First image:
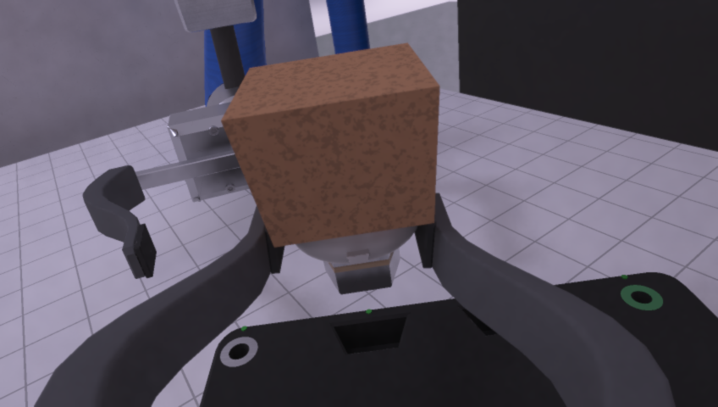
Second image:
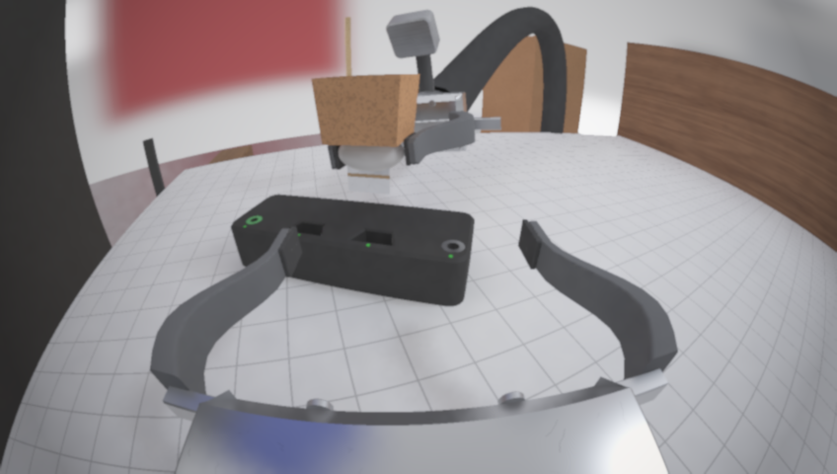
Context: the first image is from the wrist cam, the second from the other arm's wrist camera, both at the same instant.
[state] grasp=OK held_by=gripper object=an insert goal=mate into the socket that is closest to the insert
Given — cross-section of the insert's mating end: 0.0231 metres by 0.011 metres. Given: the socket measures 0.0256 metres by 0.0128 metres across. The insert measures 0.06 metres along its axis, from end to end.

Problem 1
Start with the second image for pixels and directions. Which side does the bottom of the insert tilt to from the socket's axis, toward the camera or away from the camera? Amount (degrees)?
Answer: Toward, 1°
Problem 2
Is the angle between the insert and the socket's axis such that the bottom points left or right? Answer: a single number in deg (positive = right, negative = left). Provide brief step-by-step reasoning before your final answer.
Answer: Bottom at (372, 189)
50 mm back along its center line: (369, 95)
If it were straight, that would be at (368, 95)
The difference has a component of 1.0 px right
At about 2.04 px/mm, that's 1.0 / 2.04 = 0.5 mm
Its upper end leans asin(0.5 / 50) = 1° that way, so its bottom points left
Answer: -1
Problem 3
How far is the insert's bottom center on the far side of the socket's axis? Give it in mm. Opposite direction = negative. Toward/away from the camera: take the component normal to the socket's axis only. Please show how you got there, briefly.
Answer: The second image: bottom at (372, 189), socket at (374, 236)
The first image: bottom at (364, 278), socket at (371, 333)
Let g be the gap along the axis, d the offset away from the second image's camera, and s the offset to the right in the second image
s ≈ 0.5 mm
In the second image it looks 25.4 mm out along the axis: 0.86 g + 0.5 d = 25.4
In the first image it looks 15.6 mm out along the axis: 0.69 g - 0.69 d - 0.23 s = 15.6
Solving: g = 27.0 mm, d = 4.3 mm
Answer: 4.3
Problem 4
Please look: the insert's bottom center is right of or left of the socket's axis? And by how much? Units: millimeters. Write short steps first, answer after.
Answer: Bottom at (372, 189), socket at (374, 236)
Gap along the axis ≈ 26.9 mm
Pushed straight in, it lands at (375, 232)
Its miss has a component of 0.9 px right
Scale that way ≈ 1.74 px/mm
Offset = 0.9 / 1.74 = 0.5 mm
Answer: Right, 0.5 mm
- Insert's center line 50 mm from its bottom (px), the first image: (336, 119)
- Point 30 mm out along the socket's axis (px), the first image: (358, 262)
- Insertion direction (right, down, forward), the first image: [0.13, 0.85, 0.50]
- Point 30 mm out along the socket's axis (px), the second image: (371, 186)
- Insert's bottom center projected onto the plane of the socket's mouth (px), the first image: (375, 342)
